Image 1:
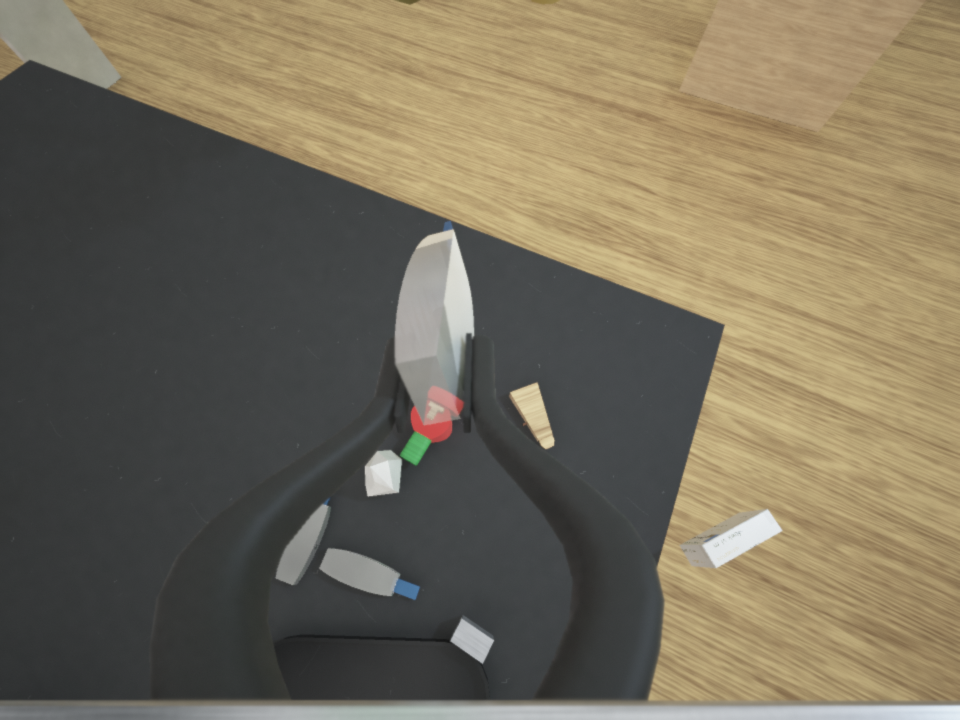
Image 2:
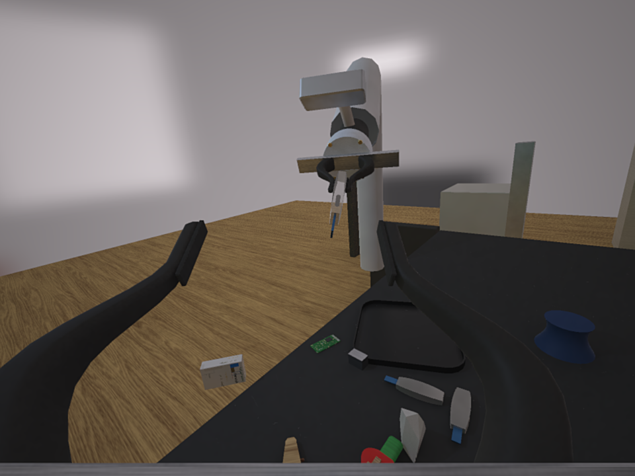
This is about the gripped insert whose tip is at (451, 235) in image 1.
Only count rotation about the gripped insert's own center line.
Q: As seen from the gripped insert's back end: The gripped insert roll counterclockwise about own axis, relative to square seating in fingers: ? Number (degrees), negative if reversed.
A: 14.0
